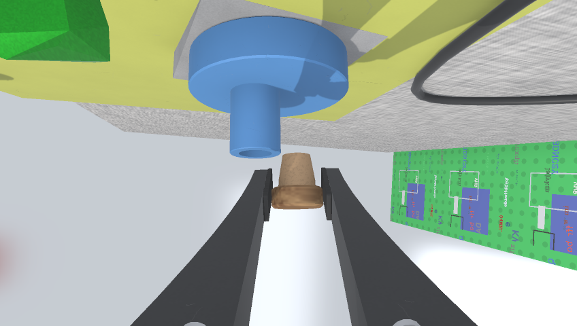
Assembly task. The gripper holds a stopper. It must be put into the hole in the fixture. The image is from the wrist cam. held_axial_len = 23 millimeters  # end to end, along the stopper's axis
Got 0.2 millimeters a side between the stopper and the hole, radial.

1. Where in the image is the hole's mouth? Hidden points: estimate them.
(255, 153)
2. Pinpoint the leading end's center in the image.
(296, 155)
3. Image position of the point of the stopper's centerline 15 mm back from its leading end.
(297, 188)
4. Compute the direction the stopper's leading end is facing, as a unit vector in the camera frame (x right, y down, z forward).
[-0.02, -0.98, 0.19]
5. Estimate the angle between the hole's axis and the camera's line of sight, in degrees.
78
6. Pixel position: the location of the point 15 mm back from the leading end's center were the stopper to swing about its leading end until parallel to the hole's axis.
(297, 188)
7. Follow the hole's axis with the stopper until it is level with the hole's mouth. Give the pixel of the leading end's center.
(296, 143)
